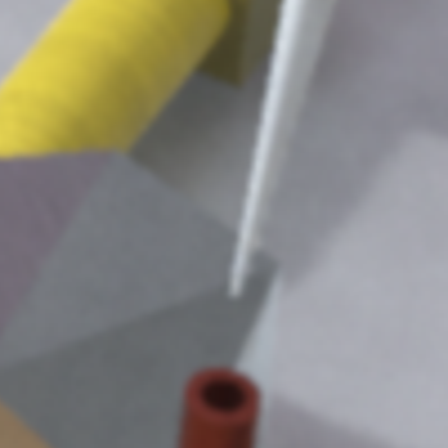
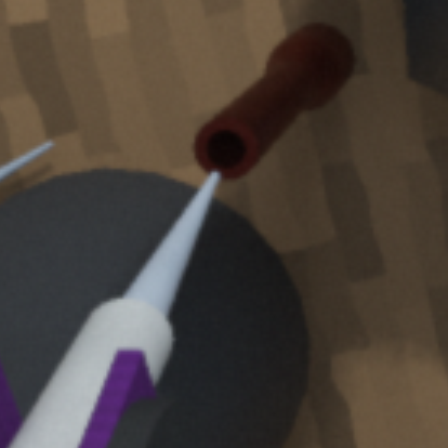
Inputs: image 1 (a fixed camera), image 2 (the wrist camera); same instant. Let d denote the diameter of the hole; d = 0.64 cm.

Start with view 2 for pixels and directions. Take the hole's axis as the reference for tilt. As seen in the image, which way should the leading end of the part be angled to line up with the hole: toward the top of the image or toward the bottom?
bottom
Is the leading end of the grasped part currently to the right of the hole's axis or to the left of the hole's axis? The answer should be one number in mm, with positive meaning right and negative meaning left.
2.2
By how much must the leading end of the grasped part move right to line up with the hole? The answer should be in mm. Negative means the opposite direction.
-2.2
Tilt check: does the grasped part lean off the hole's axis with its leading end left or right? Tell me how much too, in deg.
3° left
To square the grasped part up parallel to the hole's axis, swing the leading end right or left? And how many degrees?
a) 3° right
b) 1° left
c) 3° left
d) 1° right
a
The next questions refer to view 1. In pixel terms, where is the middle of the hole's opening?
[223, 395]
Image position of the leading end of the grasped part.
[236, 293]
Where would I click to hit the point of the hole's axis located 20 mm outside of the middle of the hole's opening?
[238, 289]
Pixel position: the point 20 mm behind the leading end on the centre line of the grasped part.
[265, 177]
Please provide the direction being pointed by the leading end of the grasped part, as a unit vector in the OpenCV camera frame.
[-0.07, 0.80, 0.60]
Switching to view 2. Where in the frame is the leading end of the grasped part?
[215, 175]
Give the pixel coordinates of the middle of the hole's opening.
[226, 149]
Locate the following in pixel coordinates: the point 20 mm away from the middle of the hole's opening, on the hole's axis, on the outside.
[194, 179]
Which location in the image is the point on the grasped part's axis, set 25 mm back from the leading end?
[181, 238]
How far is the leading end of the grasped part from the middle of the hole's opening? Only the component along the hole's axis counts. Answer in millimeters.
17.0 mm
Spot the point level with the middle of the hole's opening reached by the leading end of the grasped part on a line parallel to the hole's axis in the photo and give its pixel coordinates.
[240, 150]
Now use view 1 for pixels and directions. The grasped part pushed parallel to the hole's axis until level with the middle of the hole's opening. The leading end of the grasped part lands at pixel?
[223, 383]
